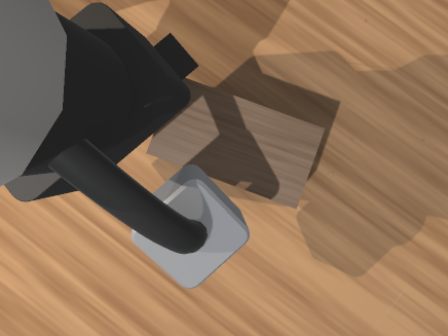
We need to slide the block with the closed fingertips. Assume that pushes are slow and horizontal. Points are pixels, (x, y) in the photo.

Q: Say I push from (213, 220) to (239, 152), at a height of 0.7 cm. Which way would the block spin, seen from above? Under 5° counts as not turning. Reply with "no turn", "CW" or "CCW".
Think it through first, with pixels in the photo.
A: In the photo, it goes mostly up.
The center of mass is at (239, 141).
The push's line passes through the center of mass.
Pushing up, through the center of mass, slides it with almost no turn.
Answer: no turn
